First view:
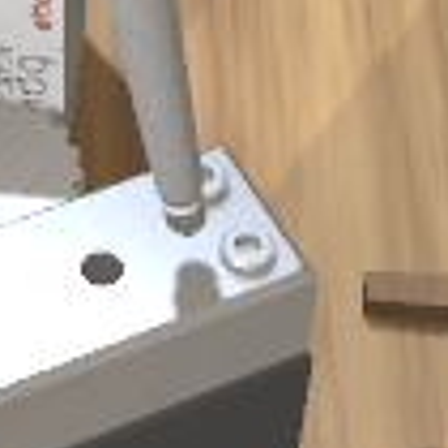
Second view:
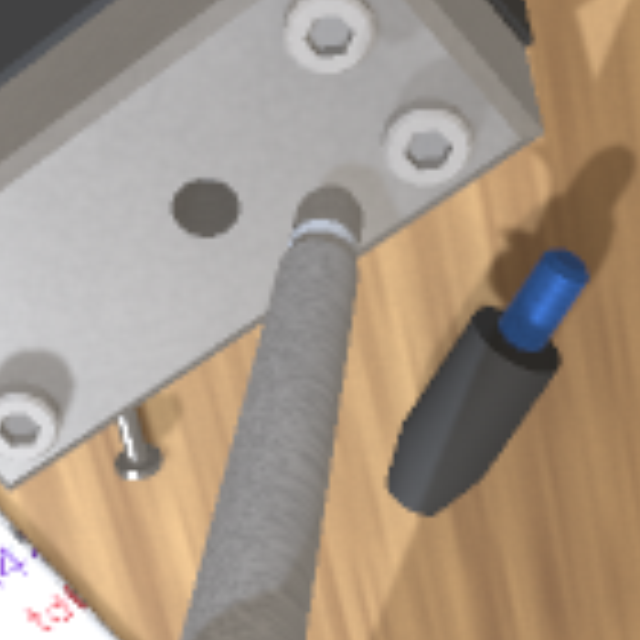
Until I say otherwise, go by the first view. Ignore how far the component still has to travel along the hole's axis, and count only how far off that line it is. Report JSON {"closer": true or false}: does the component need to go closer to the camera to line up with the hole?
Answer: {"closer": true}

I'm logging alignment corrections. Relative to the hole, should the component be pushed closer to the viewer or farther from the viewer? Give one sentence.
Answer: It should be pushed closer to the viewer.

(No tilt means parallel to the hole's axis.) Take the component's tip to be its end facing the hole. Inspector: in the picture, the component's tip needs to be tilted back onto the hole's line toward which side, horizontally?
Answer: Left

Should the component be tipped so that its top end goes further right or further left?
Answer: right

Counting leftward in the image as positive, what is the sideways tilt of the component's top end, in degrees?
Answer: 9°

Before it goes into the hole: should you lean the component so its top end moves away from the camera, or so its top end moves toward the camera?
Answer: away

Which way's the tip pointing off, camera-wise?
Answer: Away from the camera.

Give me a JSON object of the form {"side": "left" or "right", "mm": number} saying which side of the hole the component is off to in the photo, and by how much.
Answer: {"side": "right", "mm": 8.1}

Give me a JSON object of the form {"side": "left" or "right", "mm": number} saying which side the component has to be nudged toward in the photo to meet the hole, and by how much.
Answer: {"side": "left", "mm": 8.1}
